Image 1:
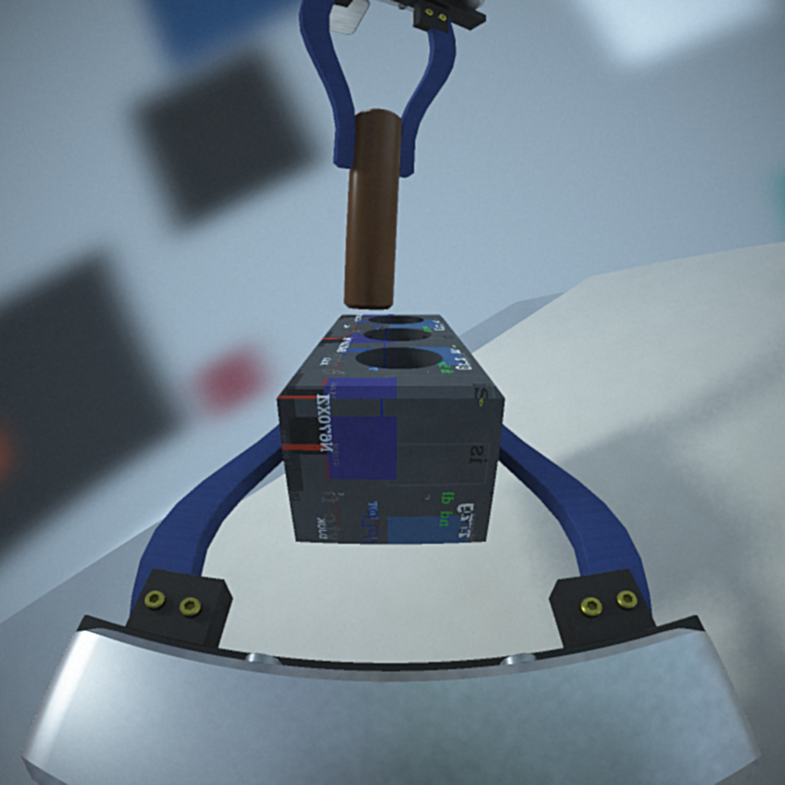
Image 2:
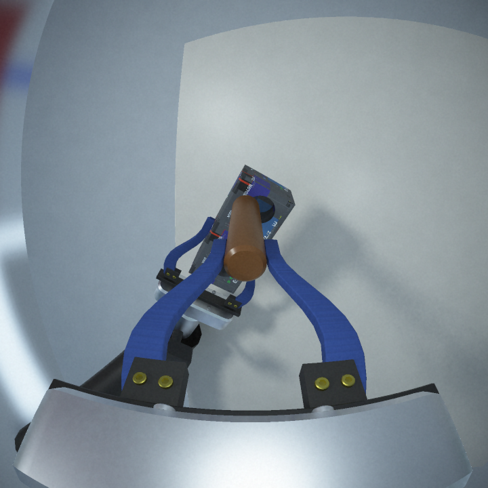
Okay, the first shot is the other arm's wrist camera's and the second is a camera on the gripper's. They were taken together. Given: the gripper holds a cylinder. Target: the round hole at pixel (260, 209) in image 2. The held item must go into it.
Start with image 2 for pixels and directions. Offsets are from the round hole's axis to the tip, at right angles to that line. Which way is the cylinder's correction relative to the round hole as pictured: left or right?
Right
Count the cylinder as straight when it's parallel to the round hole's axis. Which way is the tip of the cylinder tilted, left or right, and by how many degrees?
Left, 4 degrees
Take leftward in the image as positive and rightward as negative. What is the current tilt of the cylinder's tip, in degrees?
4°
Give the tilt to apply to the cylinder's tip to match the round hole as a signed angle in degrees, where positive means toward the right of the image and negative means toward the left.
+4°
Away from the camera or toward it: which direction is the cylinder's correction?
Away from the camera.
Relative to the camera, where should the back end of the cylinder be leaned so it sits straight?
Away from the camera
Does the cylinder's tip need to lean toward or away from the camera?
It needs to lean toward the camera.
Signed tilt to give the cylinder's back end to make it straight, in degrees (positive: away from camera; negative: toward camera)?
+2°
